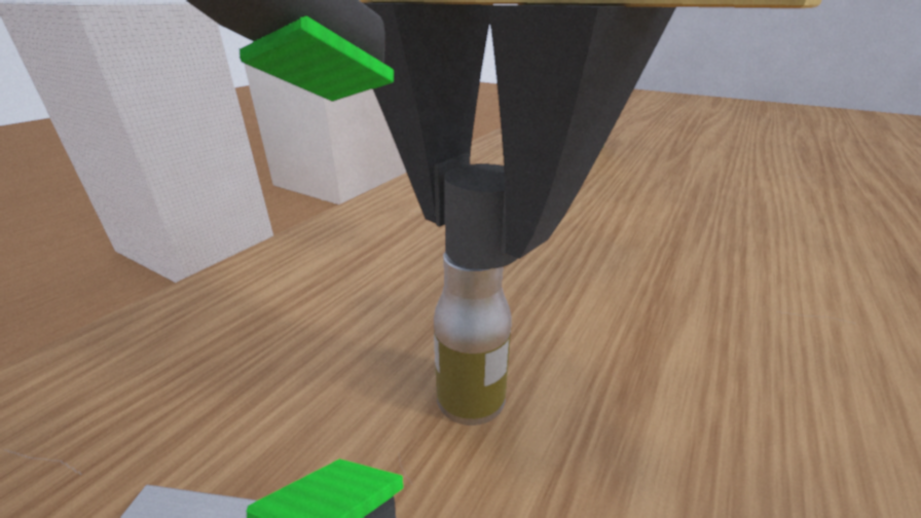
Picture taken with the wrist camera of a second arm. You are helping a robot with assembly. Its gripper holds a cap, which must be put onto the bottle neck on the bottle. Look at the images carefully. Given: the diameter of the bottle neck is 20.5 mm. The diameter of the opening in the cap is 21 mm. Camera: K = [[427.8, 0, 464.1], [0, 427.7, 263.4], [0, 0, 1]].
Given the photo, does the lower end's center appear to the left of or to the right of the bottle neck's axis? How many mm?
Right, 3.1 mm
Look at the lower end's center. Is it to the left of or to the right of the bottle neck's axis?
Right
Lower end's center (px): (482, 249)
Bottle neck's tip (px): (473, 254)
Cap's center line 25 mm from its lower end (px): (486, 178)
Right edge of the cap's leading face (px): (520, 251)
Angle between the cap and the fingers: 1.1°
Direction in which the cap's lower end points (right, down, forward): [-0.02, 0.86, 0.51]
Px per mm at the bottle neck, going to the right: 2.9
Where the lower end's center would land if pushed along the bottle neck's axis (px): (482, 254)
